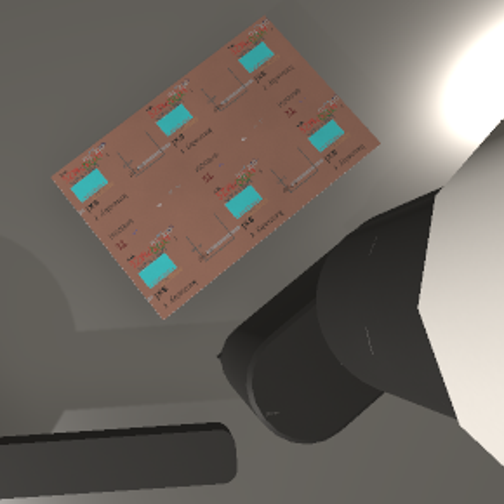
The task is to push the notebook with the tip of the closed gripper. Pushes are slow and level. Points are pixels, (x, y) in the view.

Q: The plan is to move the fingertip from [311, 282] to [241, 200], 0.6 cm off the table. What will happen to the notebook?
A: It slides along with almost no turn.
